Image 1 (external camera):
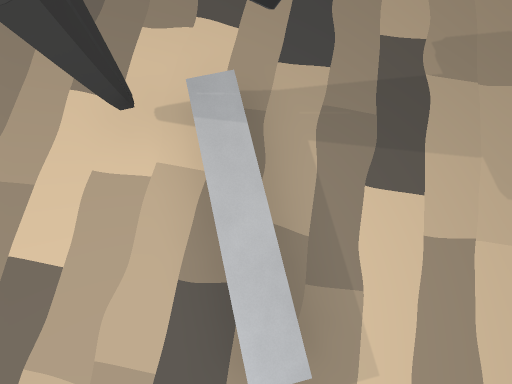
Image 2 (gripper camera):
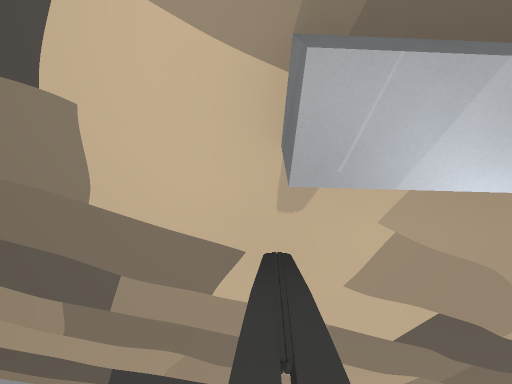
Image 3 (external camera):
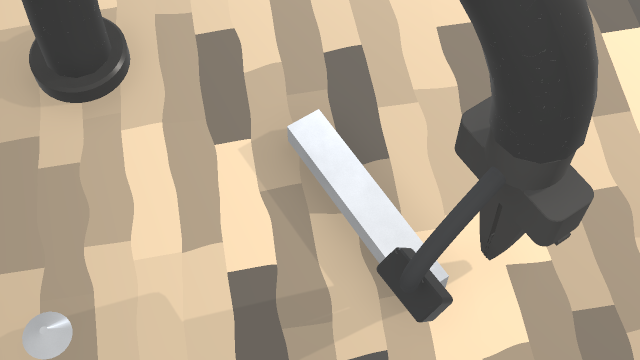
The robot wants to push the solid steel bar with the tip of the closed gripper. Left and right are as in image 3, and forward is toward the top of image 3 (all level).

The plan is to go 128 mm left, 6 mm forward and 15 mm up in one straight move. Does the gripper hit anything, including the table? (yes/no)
yes
